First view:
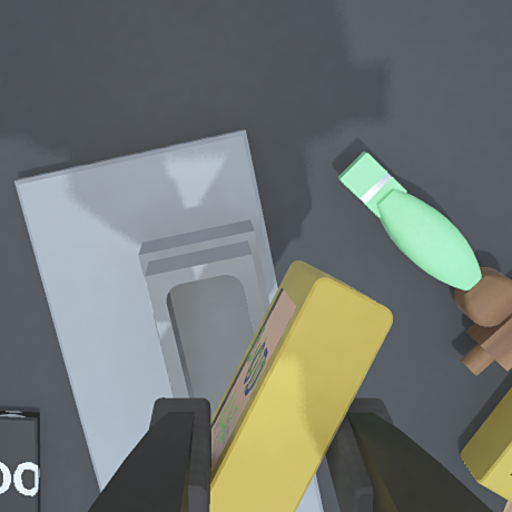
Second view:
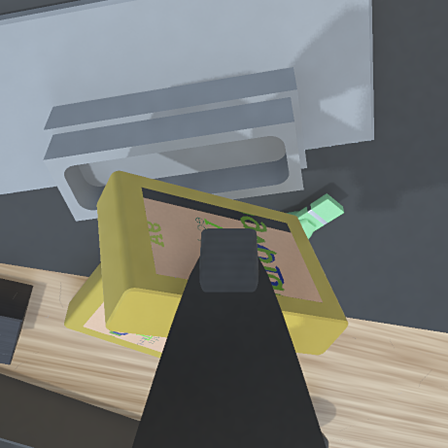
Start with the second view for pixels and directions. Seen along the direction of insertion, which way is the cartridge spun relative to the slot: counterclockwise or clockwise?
It's spun clockwise.
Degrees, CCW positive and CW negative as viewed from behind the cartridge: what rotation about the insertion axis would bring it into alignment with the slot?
39°
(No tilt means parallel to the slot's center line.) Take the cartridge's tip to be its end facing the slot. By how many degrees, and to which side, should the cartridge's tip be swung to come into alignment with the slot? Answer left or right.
13 degrees, right
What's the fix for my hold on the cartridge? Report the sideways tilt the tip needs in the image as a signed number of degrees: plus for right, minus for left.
13°
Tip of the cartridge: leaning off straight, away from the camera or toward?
Away
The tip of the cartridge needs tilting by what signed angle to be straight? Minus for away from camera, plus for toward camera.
+4°
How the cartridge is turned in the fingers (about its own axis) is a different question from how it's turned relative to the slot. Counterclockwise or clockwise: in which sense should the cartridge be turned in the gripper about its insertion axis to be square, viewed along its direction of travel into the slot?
Counterclockwise
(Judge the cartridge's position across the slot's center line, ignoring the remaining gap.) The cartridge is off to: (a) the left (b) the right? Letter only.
b
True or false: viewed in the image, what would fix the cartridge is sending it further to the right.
False
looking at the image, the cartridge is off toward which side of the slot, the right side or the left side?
the right side
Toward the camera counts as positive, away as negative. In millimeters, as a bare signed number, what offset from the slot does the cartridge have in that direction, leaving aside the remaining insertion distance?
-5.9
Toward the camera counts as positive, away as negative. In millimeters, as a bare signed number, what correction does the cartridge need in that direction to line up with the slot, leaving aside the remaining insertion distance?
5.9
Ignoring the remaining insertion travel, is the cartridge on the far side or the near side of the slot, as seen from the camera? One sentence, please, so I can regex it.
It is on the far side.
